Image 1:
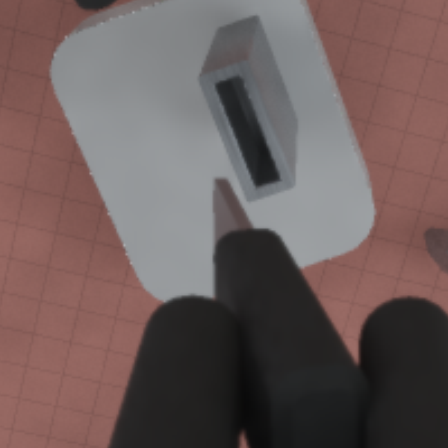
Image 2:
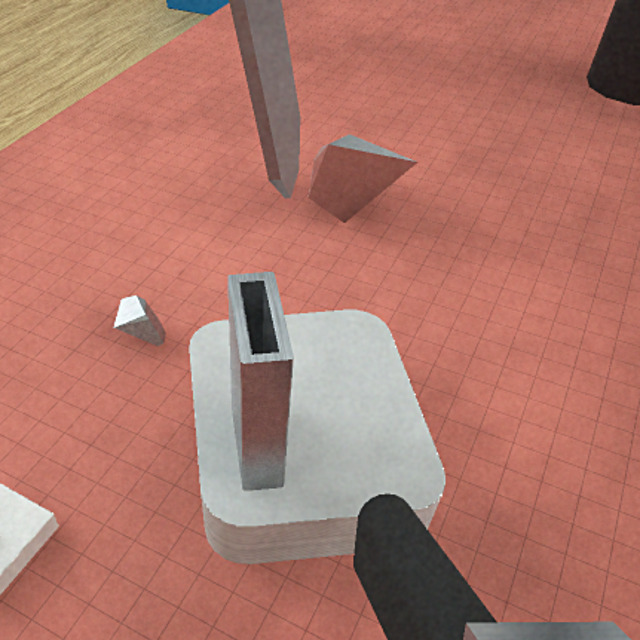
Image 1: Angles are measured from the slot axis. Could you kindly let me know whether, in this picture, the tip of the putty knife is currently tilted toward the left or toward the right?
The tip is tilted toward the left.
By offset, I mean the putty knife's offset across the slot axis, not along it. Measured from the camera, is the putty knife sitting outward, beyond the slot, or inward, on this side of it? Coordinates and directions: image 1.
Outward
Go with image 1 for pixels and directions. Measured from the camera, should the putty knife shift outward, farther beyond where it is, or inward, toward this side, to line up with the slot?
Inward
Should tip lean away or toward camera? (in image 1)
toward
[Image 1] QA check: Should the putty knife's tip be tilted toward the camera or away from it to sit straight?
The tip should be tilted 7° toward the camera.
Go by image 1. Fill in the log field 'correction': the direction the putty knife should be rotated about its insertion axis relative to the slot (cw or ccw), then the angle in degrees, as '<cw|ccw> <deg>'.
ccw 20
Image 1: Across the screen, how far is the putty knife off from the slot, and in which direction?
2.6 mm to the left
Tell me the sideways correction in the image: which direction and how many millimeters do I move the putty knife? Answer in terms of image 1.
Right, 2.6 mm
